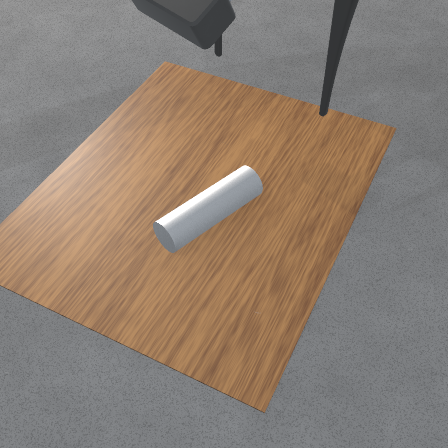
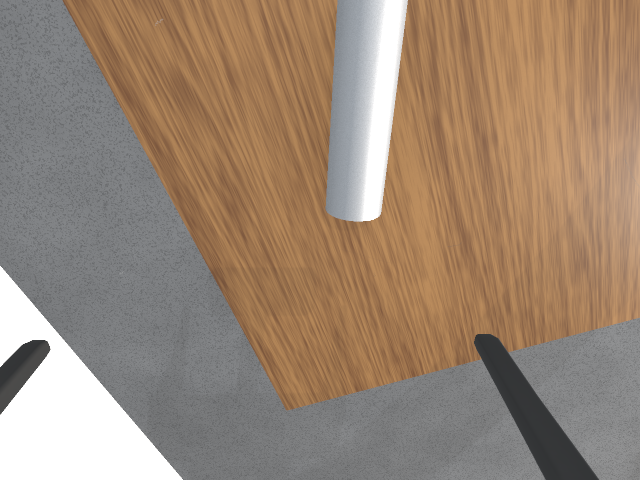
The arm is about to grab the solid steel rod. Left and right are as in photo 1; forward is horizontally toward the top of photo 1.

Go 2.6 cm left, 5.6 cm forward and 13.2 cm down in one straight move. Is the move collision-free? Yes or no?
Yes
